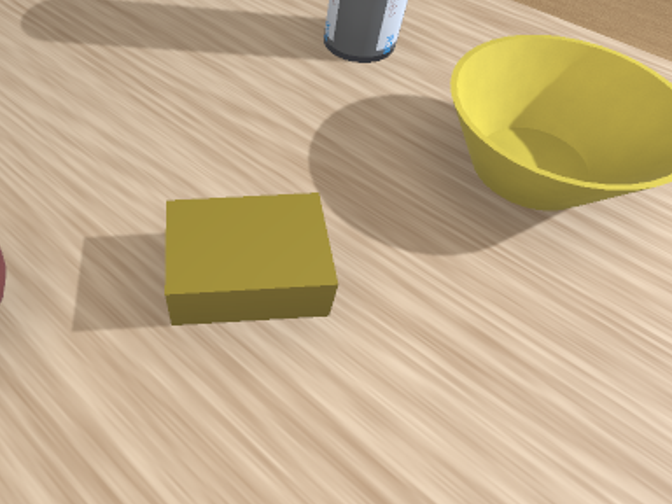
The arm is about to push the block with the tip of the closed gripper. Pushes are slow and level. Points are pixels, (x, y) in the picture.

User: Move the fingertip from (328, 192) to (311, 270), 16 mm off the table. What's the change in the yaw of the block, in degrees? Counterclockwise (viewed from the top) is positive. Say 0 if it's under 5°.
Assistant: -32
